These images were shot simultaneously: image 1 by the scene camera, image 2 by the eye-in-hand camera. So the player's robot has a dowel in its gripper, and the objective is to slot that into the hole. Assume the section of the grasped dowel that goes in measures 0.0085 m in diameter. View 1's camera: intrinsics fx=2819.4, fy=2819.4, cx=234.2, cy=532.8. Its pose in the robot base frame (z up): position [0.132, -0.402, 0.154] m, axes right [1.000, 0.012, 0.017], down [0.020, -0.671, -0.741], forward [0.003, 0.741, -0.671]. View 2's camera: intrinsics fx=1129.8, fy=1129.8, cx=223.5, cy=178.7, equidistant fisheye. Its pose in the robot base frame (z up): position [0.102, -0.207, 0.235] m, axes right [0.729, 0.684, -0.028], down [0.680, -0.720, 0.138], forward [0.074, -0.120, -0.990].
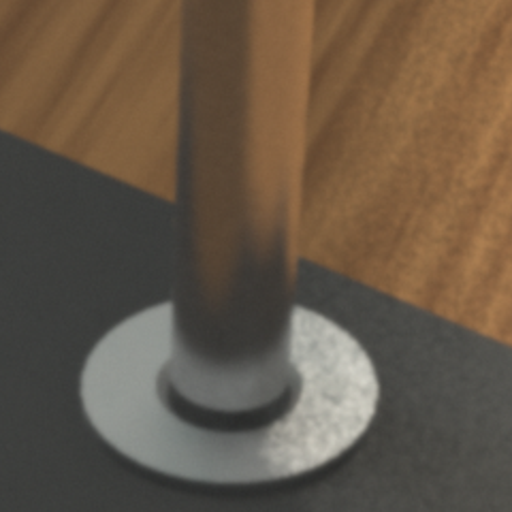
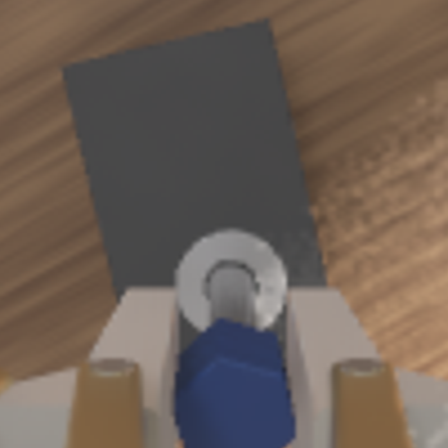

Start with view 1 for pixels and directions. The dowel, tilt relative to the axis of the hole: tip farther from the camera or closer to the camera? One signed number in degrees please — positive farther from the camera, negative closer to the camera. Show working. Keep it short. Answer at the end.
If it were straight, the dowel would be seen about 51° from end-on
It's seen about 52° from end-on
Its rear end leans 52 - 51 = 1° farther from the camera, so its tip points closer to the camera
Answer: -1
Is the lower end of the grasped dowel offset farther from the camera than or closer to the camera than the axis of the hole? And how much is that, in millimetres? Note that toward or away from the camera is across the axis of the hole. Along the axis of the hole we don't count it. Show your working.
View 1: tip at [229, 372], hole at [229, 385]
View 2: tip at [231, 287], hole at [231, 286]
Let g be the gap along the axis, d the offset away from view 1's camera, and s the offset to the right in view 1
s ≈ 0.0 mm
In view 1 it looks 0.9 mm out along the axis: 0.78 g + 0.63 d = 0.9
In view 2 it looks 0.3 mm out along the axis: 0.23 g - 0.77 d + 0.6 s = 0.3
Solving: g = 1.2 mm, d = 0.0 mm
Answer: 0.0 mm
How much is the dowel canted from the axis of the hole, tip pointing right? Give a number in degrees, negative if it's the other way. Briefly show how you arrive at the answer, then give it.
Tip at [229, 372]
20 mm back along its center line: [241, 133]
If it were straight, that would be at [234, 136]
The difference has a component of 6.7 px right
At about 15.17 px/mm, that's 6.7 / 15.17 = 0.4 mm
Its rear end leans asin(0.4 / 20) = 1° that way, so its tip points left
Answer: -1
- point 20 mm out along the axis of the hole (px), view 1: [233, 150]
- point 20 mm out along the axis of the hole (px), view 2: [228, 312]
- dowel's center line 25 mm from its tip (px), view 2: [231, 322]
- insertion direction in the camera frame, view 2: [0.03, -0.14, 0.99]
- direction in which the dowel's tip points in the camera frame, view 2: [0.00, -0.14, 0.99]
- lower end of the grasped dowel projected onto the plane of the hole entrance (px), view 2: [231, 286]
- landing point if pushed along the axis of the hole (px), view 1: [229, 385]
